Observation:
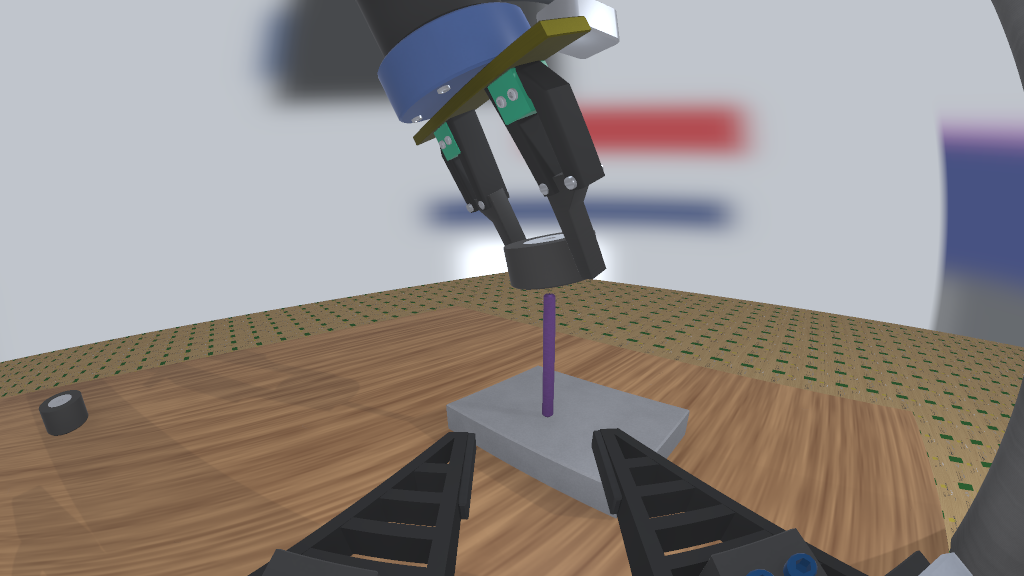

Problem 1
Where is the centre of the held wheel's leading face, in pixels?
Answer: (556, 276)

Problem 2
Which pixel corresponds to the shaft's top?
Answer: (549, 294)

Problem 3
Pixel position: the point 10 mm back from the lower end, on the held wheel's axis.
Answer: (552, 256)

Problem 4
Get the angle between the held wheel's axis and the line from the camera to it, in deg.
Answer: 78°

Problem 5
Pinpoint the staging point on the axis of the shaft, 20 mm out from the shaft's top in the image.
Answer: (549, 249)

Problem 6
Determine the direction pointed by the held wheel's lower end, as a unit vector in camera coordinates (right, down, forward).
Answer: [0.20, 0.96, 0.21]

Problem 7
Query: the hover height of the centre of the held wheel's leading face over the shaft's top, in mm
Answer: 6.4 mm

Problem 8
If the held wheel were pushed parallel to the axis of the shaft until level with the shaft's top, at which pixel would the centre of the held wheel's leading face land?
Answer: (556, 290)

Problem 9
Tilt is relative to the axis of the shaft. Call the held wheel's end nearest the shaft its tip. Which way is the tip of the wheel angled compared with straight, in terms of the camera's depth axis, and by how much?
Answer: Away from the camera, 3°

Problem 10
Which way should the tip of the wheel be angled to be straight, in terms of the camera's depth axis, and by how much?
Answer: Toward the camera, 3°

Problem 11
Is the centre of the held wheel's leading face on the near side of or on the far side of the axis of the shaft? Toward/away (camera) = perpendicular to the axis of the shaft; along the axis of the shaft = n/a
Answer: far side
